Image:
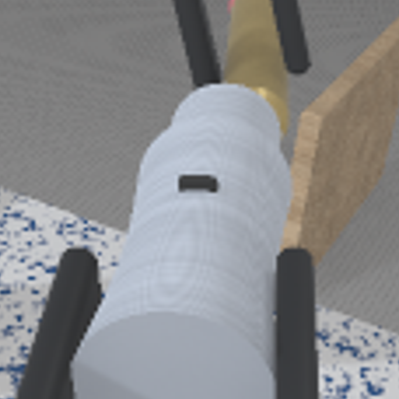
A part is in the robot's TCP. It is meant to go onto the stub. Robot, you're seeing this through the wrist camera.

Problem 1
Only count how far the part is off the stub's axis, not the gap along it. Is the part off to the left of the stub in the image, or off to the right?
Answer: It's off to the left.
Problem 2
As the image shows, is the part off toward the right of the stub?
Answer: No
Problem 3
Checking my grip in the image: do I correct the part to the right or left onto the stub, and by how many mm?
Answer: Right, 4.3 mm
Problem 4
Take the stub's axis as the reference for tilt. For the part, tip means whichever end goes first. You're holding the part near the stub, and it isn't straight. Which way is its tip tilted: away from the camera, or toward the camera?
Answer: away
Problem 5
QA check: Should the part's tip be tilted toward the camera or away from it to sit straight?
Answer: The tip should be tilted 2° toward the camera.
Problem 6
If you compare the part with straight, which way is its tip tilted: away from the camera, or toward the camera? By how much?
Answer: Away from the camera, 2 degrees
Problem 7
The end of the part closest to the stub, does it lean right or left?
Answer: It leans right.
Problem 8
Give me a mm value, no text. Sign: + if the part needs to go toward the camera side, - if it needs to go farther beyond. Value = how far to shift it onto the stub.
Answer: -3.6
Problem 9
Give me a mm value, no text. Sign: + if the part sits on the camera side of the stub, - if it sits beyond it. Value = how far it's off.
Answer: 3.6
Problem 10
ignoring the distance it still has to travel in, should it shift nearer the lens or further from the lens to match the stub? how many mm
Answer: further from the lens, 3.6 mm
